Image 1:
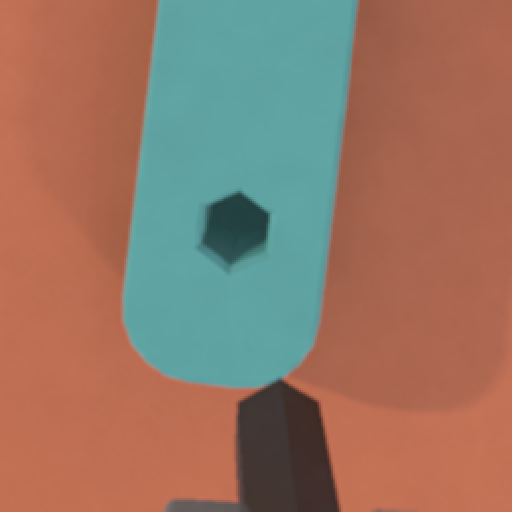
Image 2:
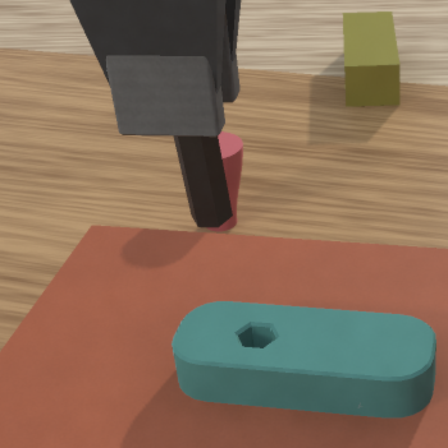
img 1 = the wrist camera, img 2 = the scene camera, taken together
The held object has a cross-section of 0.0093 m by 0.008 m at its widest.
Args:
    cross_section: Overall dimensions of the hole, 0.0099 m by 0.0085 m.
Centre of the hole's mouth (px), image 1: [235, 230]
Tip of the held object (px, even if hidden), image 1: [276, 421]
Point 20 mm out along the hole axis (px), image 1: [219, 292]
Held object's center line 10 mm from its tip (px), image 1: [284, 481]
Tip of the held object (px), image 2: [212, 217]
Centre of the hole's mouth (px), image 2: [256, 334]
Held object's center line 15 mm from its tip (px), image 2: [200, 160]
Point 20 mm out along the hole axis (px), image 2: [249, 268]
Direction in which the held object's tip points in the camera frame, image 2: [0.06, 0.73, 0.69]
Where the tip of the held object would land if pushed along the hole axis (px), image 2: [230, 353]
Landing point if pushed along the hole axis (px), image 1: [293, 271]

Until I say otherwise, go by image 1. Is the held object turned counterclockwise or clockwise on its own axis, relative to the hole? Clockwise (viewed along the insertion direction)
Counterclockwise

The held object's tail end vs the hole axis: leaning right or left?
Right

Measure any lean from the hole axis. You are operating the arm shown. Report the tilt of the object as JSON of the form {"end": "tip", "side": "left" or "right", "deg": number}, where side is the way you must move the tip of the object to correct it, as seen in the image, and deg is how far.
{"end": "tip", "side": "right", "deg": 7}

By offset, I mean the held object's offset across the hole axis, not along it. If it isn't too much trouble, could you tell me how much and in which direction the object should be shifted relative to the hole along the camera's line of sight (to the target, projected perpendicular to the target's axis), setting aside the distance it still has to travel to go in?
3.9 mm toward the camera

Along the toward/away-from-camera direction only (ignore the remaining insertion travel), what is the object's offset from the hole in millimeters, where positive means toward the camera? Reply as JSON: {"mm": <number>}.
{"mm": -3.9}

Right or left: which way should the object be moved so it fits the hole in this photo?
left

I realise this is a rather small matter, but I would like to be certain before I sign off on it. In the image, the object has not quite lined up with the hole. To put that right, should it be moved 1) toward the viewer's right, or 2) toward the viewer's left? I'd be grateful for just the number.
2
